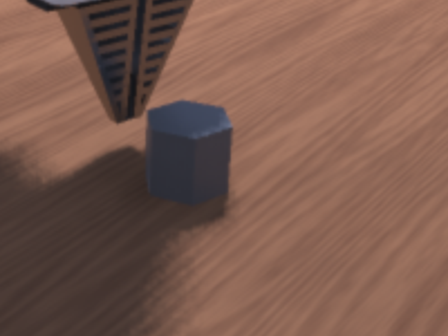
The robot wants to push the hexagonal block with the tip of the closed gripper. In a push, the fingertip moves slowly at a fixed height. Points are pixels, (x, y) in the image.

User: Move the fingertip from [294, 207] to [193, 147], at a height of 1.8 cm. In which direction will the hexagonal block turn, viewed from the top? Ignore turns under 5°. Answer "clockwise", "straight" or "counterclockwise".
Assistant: straight
